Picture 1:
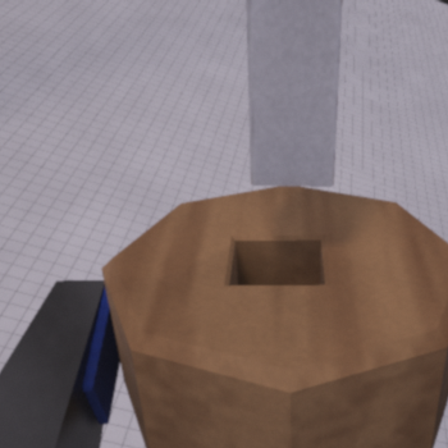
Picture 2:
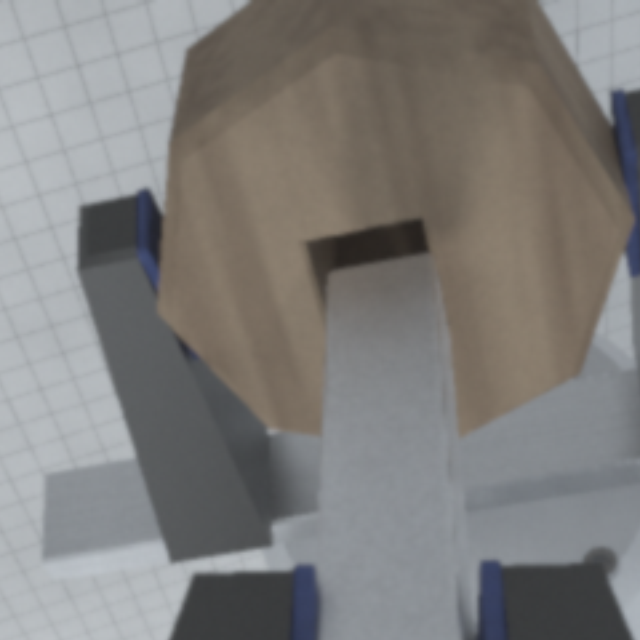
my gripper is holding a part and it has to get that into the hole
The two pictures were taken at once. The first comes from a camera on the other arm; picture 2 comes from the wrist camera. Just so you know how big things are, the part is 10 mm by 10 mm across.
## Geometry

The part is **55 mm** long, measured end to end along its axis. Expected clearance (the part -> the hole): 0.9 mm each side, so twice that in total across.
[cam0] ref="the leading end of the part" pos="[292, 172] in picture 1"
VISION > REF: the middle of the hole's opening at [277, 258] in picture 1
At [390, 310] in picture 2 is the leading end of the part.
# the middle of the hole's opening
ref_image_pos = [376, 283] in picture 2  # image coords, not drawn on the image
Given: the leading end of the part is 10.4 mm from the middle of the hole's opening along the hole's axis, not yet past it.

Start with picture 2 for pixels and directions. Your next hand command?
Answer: Swing the part's tail end 4° further from the camera, pivoting on its tip. Move the part 1 mm to the left and 4 mm further from the camera. Then slide it straight in.
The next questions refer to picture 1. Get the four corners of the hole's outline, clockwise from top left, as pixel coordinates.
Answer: [235, 237], [321, 236], [325, 282], [228, 283]
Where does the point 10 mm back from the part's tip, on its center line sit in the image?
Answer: [293, 90]
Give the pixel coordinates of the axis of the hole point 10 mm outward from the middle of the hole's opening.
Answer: [276, 187]
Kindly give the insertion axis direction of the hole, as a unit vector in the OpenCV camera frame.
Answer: [-0.01, 0.82, 0.58]
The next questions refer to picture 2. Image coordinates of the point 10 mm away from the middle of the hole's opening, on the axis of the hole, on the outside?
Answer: [377, 342]
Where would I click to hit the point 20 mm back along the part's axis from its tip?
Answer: [393, 434]
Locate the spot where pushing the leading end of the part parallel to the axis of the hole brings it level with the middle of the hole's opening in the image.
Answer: [388, 249]
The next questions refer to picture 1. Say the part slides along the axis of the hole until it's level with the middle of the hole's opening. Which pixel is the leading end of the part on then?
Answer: [292, 245]
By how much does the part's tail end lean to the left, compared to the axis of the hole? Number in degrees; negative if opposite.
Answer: -1
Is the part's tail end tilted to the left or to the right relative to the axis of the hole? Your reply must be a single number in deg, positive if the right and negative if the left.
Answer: 1
